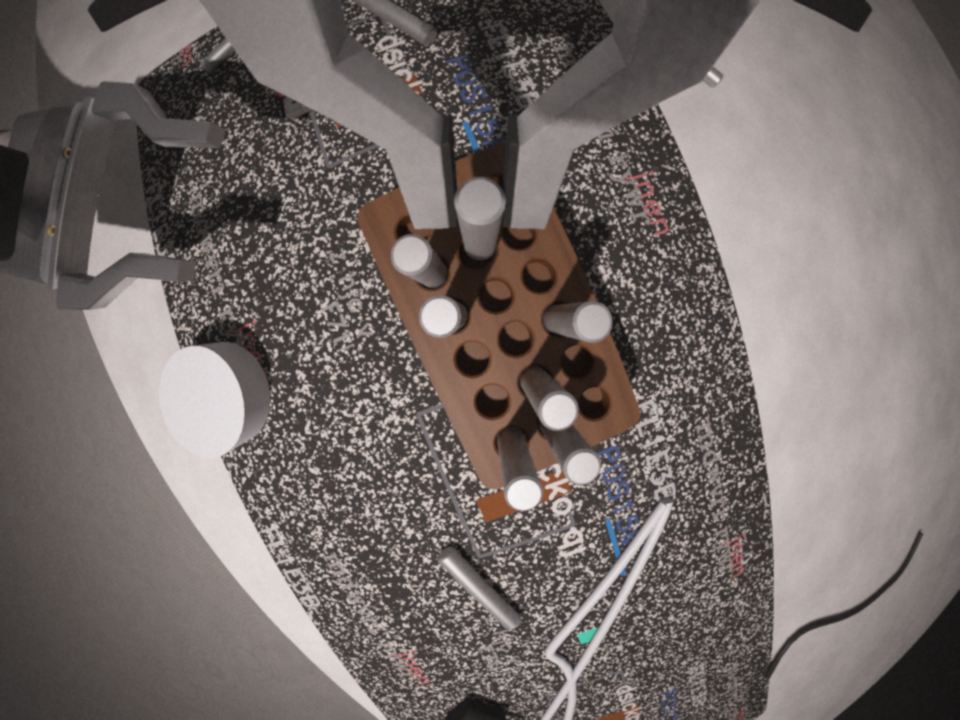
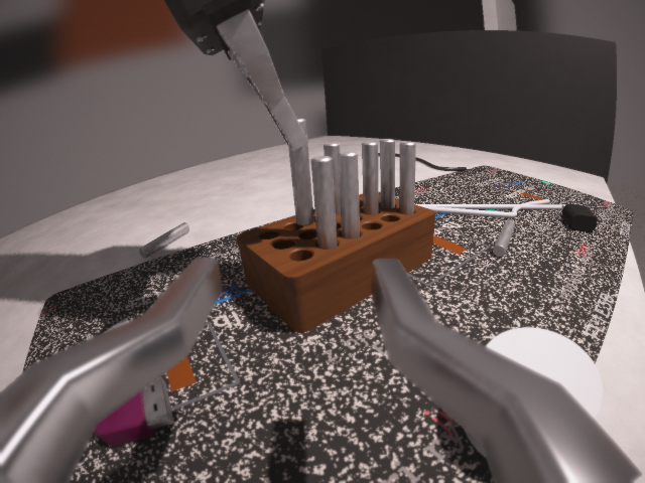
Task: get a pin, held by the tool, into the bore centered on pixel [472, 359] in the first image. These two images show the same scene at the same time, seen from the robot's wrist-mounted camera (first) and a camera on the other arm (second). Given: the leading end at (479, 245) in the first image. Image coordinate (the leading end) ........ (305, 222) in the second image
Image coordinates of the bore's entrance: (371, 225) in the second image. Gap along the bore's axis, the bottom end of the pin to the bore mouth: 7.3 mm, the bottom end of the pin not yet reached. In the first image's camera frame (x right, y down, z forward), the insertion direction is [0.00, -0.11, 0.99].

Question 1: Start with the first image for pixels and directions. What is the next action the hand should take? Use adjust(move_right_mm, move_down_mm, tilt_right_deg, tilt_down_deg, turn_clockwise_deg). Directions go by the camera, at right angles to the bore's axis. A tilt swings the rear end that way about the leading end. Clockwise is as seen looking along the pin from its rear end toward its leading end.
adjust(-2.9, 43.2, 0, 0, 0)
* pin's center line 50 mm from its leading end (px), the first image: (479, 214)
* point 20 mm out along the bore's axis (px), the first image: (471, 365)
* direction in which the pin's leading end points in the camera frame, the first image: [0.00, -0.11, 0.99]
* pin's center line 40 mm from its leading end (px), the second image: (299, 160)
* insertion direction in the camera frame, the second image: [0.07, 0.90, 0.44]
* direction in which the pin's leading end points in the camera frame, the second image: [0.07, 0.90, 0.44]
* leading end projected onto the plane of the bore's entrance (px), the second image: (306, 233)
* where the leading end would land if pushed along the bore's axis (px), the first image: (479, 248)

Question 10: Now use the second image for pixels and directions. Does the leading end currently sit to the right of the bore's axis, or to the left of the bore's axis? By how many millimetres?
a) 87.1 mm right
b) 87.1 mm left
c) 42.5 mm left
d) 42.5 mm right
c

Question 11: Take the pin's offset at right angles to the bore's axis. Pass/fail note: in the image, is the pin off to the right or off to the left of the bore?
Off to the left
